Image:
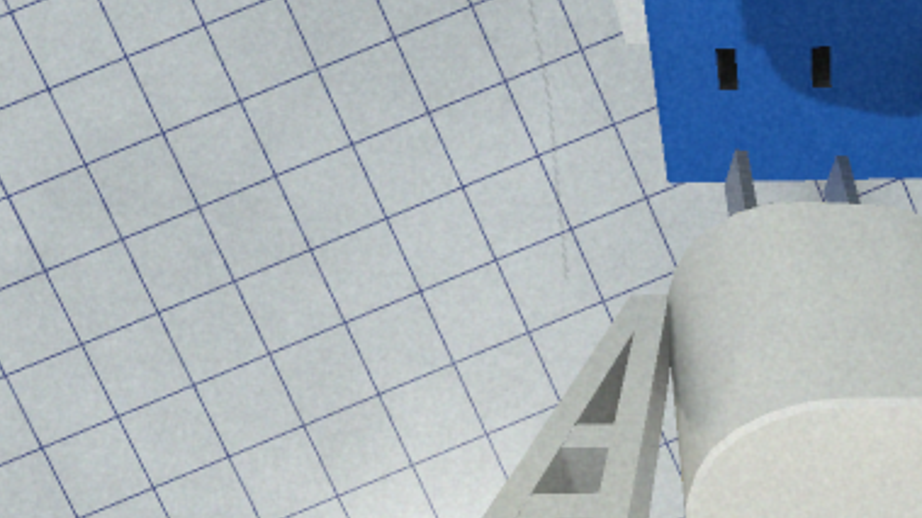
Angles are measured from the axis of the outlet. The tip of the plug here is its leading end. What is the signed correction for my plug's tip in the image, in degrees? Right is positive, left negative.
10°
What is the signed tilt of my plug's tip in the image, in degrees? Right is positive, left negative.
-10°
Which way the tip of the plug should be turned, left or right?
It should be turned to the right.
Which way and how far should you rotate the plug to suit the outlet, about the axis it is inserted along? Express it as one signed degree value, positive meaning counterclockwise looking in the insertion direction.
+16°
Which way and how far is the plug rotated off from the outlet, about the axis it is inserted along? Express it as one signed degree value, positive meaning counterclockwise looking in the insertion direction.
-16°
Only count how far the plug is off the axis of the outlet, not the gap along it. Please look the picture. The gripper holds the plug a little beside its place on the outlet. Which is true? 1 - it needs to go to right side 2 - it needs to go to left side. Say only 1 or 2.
2
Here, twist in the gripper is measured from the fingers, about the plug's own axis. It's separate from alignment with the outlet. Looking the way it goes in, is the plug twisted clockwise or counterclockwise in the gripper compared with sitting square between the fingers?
It's twisted clockwise in the gripper.
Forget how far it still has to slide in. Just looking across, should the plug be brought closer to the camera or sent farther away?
farther away
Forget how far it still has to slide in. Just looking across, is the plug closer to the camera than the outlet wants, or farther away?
closer
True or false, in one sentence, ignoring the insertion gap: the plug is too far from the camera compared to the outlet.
False, it is not too far from the camera.
